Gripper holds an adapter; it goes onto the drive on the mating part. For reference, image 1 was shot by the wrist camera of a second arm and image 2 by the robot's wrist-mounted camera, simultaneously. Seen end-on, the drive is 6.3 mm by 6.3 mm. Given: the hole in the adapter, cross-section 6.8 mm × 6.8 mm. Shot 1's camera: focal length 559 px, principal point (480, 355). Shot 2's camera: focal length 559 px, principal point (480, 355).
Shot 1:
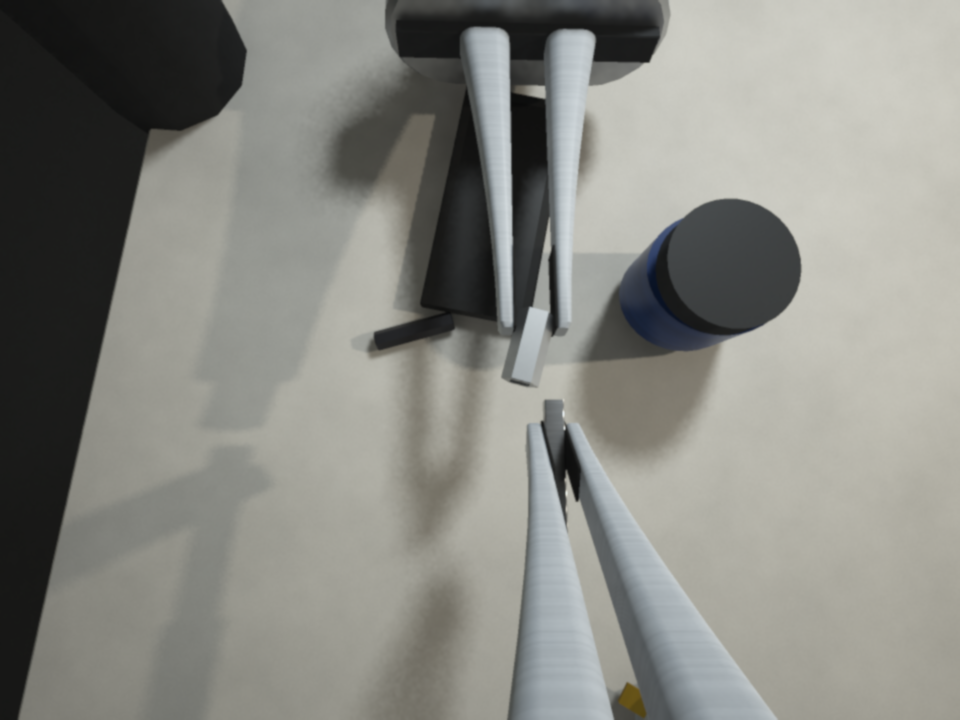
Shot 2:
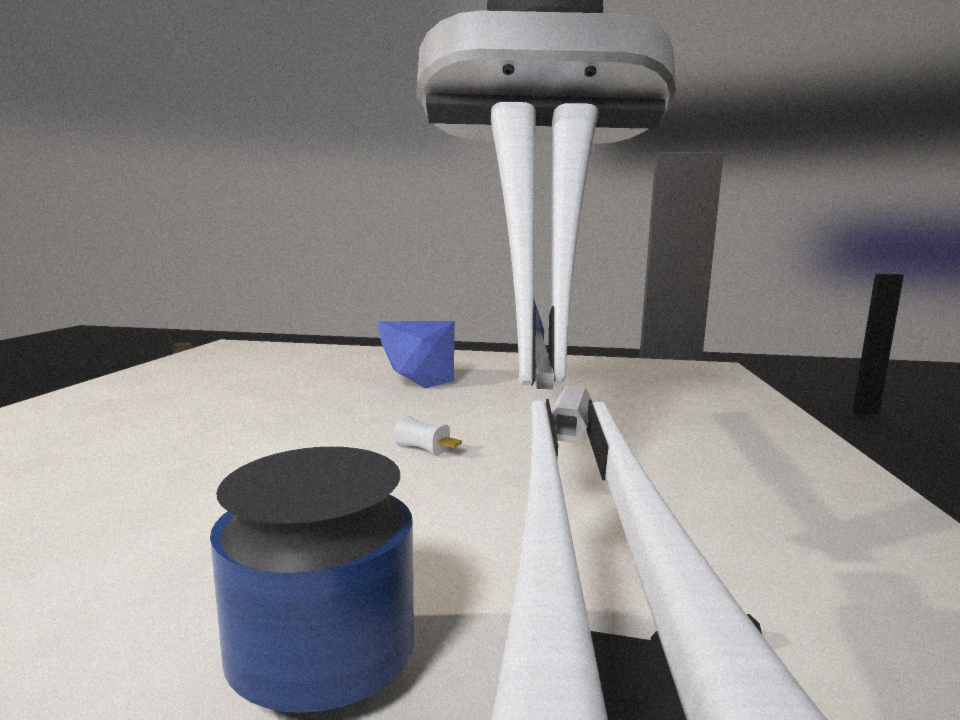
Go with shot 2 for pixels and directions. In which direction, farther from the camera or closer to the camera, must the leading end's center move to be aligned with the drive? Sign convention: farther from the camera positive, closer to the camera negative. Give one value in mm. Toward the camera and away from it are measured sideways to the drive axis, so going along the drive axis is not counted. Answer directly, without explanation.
-8.1
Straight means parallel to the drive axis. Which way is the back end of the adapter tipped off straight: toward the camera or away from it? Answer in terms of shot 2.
The back end is tipped toward the camera.
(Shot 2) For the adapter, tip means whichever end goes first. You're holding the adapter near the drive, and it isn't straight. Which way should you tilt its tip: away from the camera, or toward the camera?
toward
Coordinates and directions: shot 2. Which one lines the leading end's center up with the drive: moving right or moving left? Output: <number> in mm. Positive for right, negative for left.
-8.4
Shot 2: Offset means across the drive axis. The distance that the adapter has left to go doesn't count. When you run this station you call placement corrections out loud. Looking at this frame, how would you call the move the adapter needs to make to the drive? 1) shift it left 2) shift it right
1
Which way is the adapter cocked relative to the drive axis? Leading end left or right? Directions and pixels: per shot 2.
Right
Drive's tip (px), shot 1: (553, 401)
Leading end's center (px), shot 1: (519, 383)
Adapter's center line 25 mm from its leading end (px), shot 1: (536, 314)
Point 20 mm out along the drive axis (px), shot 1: (551, 342)
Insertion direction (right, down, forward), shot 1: [0.00, 0.97, -0.23]
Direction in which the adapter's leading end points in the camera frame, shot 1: [-0.26, 0.95, -0.18]
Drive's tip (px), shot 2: (545, 381)
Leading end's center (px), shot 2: (575, 400)
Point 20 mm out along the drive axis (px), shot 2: (550, 401)
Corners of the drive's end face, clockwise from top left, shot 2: (537, 373), (554, 373), (553, 389), (536, 388)
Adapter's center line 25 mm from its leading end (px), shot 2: (566, 424)
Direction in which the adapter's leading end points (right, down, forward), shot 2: [0.27, -0.24, 0.93]
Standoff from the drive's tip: 6.9 mm
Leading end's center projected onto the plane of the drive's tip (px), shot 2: (572, 393)
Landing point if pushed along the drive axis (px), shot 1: (519, 403)
